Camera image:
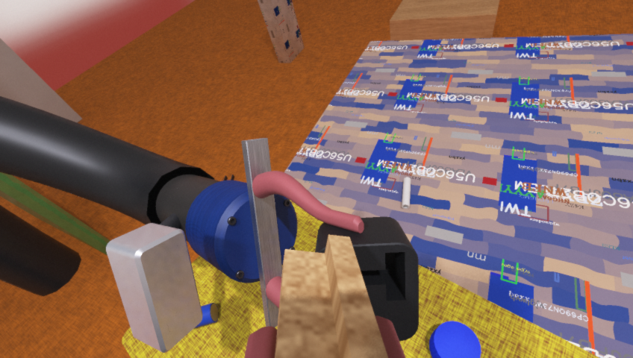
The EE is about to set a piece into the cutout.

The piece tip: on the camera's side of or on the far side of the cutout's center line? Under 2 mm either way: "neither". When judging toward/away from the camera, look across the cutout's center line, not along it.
Camera's side

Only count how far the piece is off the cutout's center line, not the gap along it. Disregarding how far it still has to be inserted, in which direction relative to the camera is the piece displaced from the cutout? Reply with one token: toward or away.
toward

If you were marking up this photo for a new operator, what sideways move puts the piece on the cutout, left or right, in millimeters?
Right, 22.6 mm

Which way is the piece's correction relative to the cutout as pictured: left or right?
Right

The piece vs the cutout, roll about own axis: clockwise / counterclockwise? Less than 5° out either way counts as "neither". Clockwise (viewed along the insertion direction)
Clockwise

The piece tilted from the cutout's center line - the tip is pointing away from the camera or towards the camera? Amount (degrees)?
Towards, 7°

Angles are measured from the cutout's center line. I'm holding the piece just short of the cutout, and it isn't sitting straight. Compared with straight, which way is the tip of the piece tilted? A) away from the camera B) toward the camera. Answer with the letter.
B

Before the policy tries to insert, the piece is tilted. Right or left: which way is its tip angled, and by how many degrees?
Left, 6 degrees

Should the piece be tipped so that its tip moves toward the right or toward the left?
Its tip should move toward the right.
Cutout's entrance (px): [378, 277]
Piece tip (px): [314, 258]
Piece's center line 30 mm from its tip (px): [320, 330]
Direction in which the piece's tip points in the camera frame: [-0.06, -0.33, 0.94]
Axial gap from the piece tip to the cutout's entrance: 14.1 mm
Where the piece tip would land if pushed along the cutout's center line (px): [316, 241]
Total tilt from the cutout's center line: 9°
